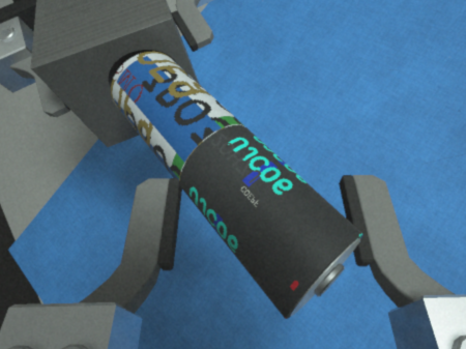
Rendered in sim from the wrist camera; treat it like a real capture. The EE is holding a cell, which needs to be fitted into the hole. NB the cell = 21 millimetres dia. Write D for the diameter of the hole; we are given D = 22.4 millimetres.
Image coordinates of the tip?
(145, 82)
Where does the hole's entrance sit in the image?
(145, 78)
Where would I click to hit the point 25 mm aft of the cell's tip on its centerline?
(192, 133)
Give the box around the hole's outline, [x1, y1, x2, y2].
[108, 49, 180, 102]
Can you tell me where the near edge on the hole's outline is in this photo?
(139, 50)
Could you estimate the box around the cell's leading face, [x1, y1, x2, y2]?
[110, 50, 176, 111]
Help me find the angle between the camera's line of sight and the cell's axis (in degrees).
43°
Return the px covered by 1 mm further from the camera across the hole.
2.4
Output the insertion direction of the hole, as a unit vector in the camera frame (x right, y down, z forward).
[-0.34, -0.72, 0.60]
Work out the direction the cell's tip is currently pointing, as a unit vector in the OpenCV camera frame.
[-0.64, -0.57, 0.51]
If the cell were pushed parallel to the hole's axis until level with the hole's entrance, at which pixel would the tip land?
(141, 66)
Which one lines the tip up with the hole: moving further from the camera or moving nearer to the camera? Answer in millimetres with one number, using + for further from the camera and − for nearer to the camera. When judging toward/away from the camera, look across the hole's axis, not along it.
5
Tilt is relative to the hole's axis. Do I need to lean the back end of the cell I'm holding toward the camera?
No.
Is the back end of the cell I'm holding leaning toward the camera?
Yes.
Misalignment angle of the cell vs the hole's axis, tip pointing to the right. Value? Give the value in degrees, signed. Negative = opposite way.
-20
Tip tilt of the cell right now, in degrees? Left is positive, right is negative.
+20°
